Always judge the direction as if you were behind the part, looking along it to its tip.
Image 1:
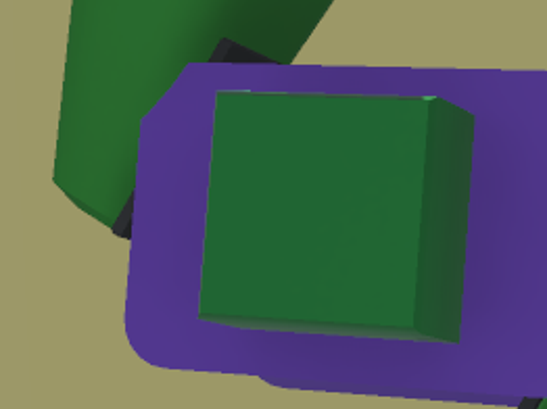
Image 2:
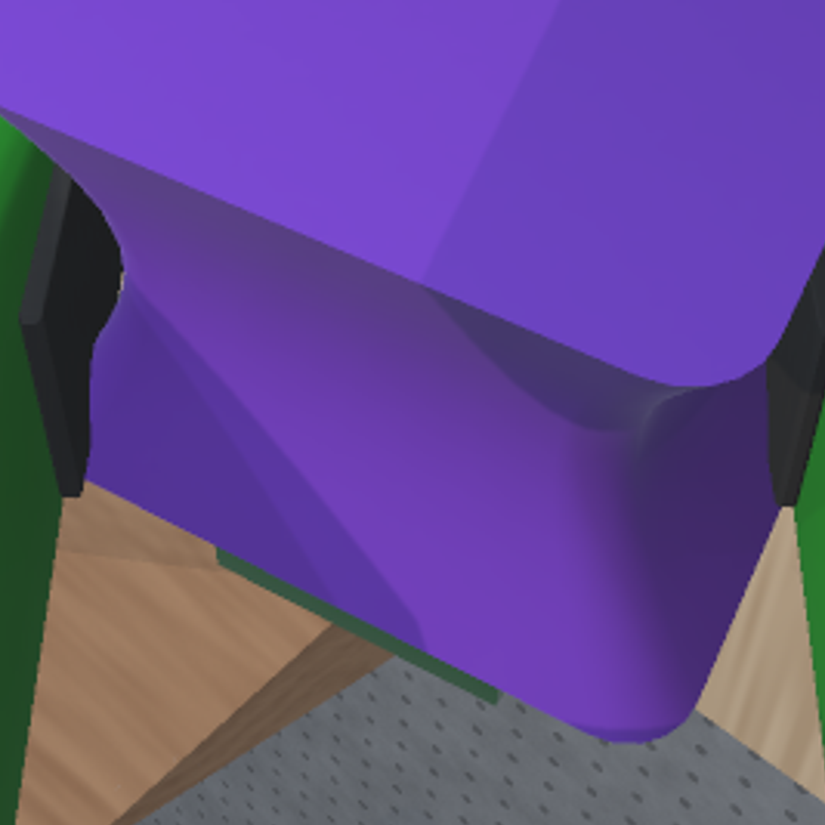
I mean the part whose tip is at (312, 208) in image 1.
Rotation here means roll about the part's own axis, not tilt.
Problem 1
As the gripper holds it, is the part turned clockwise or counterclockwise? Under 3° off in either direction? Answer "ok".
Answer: clockwise

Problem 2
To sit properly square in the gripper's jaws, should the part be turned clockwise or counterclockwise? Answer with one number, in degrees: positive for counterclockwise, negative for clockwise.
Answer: 27
